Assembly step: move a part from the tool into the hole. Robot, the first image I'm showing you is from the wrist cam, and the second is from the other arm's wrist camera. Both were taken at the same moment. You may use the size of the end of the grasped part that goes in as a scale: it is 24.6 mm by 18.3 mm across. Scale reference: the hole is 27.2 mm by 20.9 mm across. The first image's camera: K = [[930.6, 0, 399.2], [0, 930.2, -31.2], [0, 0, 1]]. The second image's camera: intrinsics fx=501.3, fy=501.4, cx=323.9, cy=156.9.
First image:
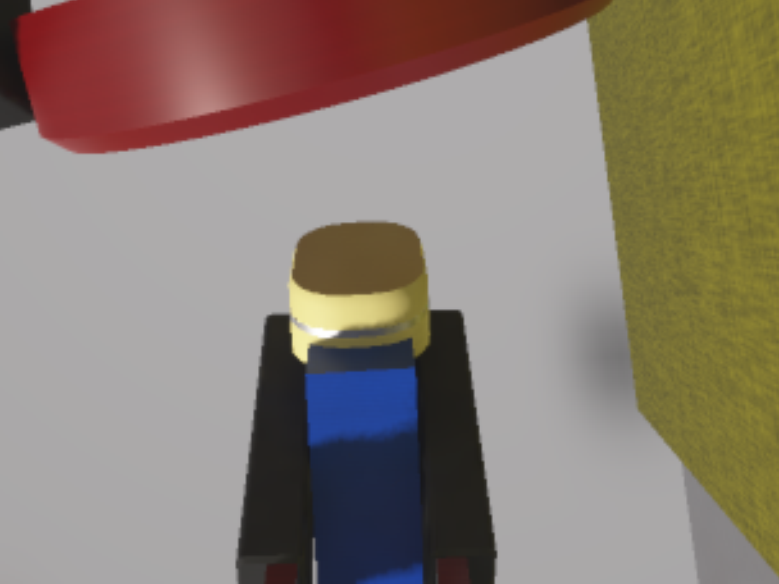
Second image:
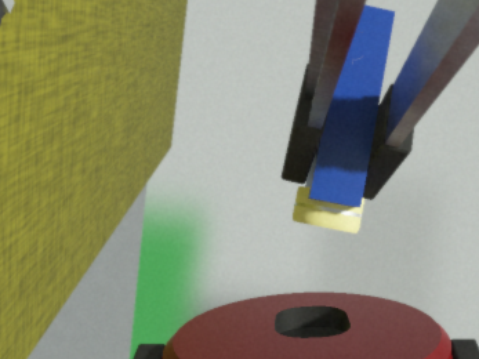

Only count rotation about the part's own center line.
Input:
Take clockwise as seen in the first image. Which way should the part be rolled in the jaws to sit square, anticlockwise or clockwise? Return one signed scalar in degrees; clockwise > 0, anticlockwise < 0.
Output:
0

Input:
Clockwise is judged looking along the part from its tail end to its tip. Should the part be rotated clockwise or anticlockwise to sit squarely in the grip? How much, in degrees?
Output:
0°
